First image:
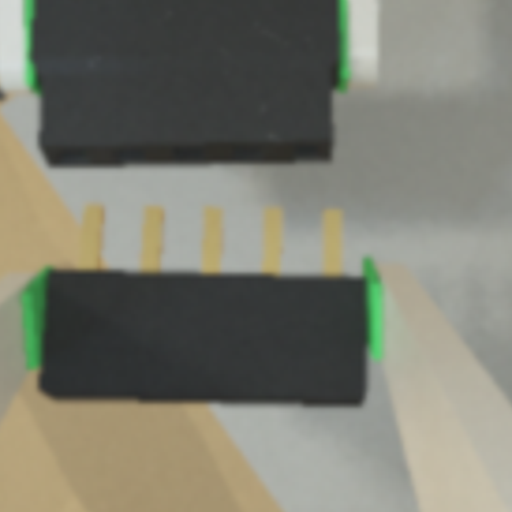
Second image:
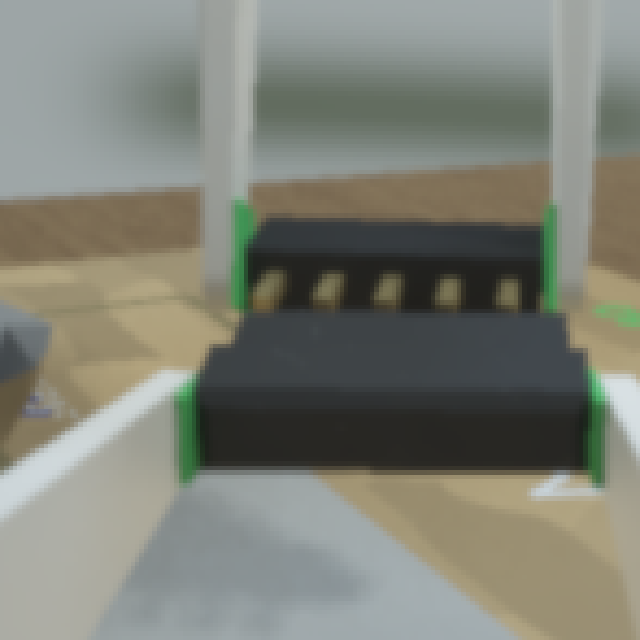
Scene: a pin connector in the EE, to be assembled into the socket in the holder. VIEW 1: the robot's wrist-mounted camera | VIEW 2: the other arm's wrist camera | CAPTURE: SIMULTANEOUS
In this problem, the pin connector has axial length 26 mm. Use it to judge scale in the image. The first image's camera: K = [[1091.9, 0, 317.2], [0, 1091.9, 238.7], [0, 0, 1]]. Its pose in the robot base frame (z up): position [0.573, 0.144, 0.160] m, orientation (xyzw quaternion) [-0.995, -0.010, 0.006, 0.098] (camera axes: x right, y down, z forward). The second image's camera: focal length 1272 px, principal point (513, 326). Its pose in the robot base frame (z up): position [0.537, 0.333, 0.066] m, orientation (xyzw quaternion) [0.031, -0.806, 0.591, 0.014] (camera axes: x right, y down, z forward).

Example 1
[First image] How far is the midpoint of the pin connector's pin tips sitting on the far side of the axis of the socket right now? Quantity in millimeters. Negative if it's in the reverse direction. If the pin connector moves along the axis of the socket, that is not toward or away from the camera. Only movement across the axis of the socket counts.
-0.5
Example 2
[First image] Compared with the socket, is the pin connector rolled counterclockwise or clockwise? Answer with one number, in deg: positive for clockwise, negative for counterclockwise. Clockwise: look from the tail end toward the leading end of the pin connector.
0
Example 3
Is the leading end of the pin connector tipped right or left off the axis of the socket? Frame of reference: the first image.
Right
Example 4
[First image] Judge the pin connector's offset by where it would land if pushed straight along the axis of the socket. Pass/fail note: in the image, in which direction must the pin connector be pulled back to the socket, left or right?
Left
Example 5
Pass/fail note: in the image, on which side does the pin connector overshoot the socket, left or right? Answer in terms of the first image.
Right
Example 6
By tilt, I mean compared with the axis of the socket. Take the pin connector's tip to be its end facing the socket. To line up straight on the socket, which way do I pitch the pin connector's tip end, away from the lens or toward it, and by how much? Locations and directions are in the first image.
Away from the lens, 4°
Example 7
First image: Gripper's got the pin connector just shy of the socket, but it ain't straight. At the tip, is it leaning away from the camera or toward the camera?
Toward
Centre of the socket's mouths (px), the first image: (188, 154)
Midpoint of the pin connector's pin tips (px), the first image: (213, 209)
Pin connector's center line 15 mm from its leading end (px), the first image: (208, 318)
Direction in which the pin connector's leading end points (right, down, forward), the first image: [0.02, -0.96, 0.26]
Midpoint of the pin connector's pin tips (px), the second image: (383, 309)
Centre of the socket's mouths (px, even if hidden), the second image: (406, 340)
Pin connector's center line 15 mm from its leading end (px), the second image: (397, 272)
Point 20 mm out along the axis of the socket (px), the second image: (415, 275)
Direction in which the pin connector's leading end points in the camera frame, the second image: [-0.03, 0.37, -0.93]
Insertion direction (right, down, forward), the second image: [0.02, 0.43, -0.90]
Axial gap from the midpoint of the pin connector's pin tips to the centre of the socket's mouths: 8.2 mm
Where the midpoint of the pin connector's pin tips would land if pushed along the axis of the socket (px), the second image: (378, 337)
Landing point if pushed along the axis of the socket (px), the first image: (213, 153)
